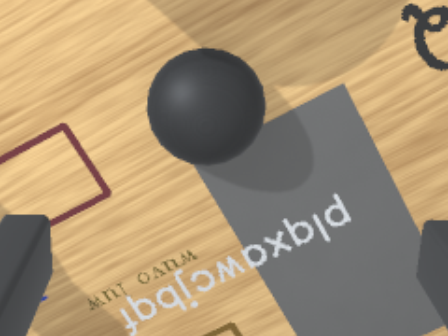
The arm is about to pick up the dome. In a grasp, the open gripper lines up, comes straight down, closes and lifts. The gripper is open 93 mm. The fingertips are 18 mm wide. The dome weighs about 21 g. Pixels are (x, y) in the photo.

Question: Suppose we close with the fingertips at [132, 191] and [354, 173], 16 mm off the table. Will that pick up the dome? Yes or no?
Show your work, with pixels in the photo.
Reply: Way in: clear.
Between the pads: nothing. They close 1 mm to the side of it.
Answer: No
